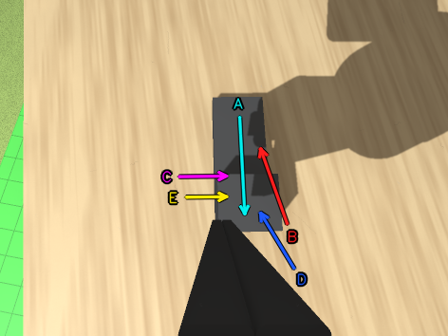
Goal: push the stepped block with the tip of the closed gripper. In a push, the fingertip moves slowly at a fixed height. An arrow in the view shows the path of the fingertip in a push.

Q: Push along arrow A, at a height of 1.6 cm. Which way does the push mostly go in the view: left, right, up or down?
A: down

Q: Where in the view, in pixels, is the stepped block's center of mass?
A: (242, 178)

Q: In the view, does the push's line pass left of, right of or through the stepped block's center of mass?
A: Through it

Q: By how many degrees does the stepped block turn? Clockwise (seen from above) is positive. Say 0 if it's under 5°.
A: 0
